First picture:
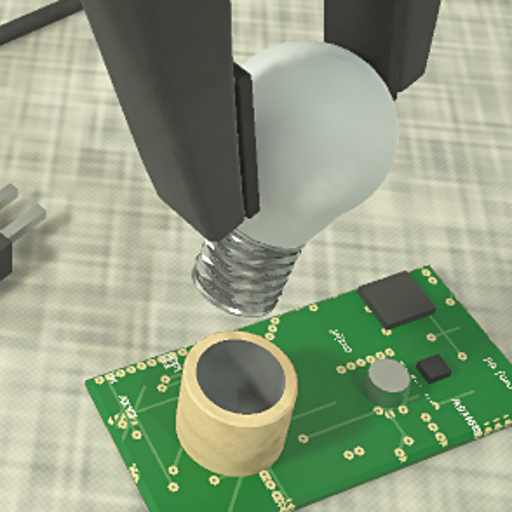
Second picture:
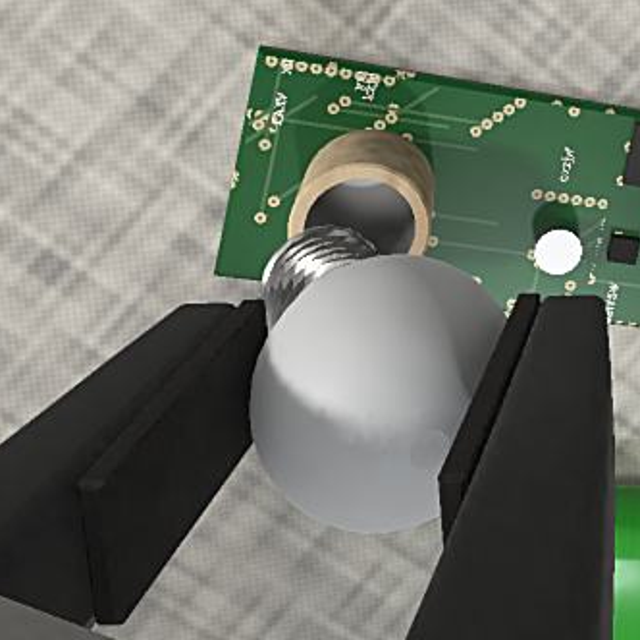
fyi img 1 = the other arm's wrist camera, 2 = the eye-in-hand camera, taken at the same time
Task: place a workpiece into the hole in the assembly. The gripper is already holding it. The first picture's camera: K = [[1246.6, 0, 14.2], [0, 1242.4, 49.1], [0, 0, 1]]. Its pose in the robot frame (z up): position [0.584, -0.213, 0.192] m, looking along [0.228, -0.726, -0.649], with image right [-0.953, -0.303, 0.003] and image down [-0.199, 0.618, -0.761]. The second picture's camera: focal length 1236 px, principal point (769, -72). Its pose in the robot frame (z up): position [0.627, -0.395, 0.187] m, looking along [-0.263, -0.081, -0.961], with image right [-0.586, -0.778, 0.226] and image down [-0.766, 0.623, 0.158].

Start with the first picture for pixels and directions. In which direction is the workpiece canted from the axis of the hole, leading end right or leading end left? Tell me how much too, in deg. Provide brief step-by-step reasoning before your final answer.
Leading end at (232, 289)
30 mm back along its center line: (305, 129)
If it were straight, that would be at (257, 151)
The difference has a component of 42.5 px right
At about 7.31 px/mm, that's 42.5 / 7.31 = 5.8 mm
Its back end leans asin(5.8 / 30) = 11° that way, so its leading end points left
Answer: 11° left

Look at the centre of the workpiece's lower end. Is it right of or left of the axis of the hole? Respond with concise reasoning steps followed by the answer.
Leading end at (232, 289), hole at (240, 375)
Gap along the axis ≈ 21.4 mm
Pushed straight in, it lands at (217, 371)
Its miss has a component of 23.8 px left
Scale that way ≈ 6.24 px/mm
Offset = 23.8 / 6.24 = 3.8 mm
Answer: left

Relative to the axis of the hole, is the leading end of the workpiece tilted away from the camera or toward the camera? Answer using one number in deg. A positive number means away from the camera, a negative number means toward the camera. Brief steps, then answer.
Leading end at (232, 289)
30 mm back along its center line: (305, 129)
If it were straight, that would be at (257, 151)
The difference has a component of 39.5 px away from the camera
At about 4.89 px/mm, that's 39.5 / 4.89 = 8.1 mm
Its back end leans asin(8.1 / 30) = 16° that way, so its leading end points toward the camera
Answer: -16
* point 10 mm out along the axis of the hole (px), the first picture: (248, 338)
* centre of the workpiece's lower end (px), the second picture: (319, 279)
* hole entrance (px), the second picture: (360, 229)
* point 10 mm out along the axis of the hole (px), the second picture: (353, 260)
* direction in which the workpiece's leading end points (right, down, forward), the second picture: [-0.54, -0.12, 0.84]
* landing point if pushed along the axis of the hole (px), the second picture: (339, 211)

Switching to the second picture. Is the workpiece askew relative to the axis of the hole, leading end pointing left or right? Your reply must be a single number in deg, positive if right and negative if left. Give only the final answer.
-18

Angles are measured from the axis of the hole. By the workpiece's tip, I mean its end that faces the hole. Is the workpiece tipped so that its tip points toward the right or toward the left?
Its tip points toward the left.
